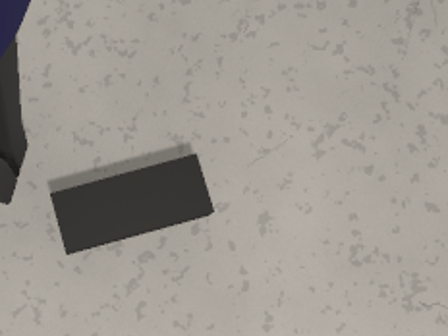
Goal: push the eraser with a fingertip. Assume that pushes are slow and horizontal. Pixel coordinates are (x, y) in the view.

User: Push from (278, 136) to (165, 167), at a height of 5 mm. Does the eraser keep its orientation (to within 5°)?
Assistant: No.
